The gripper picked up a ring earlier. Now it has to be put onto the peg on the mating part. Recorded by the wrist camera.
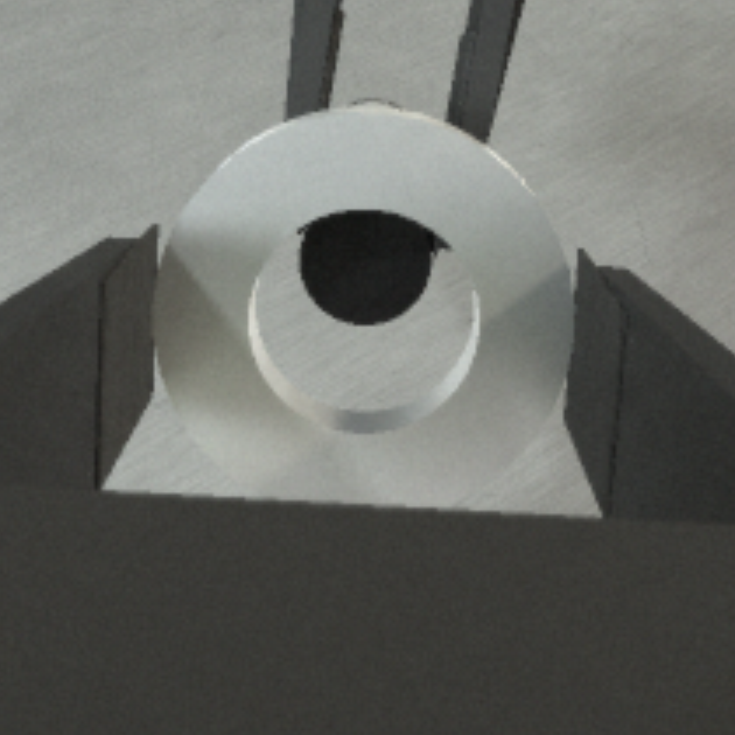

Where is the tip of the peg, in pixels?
(365, 261)

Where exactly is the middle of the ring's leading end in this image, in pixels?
(365, 306)

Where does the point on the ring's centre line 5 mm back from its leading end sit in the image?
(364, 315)

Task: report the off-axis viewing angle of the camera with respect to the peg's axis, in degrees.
13

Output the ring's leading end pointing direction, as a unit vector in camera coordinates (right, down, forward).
[-0.01, -0.15, 0.99]

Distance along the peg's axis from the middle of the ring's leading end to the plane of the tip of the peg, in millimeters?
Can't tell exactly when looking along the axis: roughly 0 to 16 mm. A side view would settle it.

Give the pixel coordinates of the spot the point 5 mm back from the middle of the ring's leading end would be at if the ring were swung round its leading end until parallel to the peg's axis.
(364, 315)

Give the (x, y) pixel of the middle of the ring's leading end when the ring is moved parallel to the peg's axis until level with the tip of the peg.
(365, 303)

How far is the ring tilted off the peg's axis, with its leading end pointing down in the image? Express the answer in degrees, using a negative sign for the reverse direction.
0

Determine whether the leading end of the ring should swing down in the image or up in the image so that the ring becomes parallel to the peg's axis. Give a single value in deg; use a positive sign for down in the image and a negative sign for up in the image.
0

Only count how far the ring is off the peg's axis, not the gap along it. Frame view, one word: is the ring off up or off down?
down

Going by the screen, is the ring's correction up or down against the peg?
The correction is up on the screen.

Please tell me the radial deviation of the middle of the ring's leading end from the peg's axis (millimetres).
5.9
